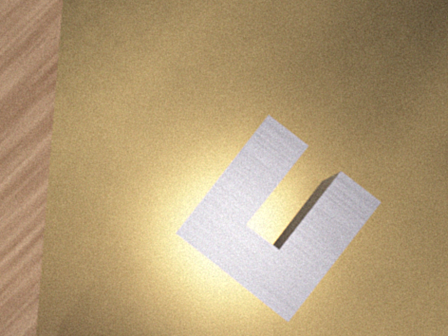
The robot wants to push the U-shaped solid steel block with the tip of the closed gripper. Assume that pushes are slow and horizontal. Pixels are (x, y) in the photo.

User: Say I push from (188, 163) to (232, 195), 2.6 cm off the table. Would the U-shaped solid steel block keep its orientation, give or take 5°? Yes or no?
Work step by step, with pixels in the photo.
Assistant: In the photo, it goes mostly right.
The center of mass is at (269, 223).
The push's line passes through the center of mass.
Pushing right, through the center of mass, slides it with almost no turn.
Answer: Yes
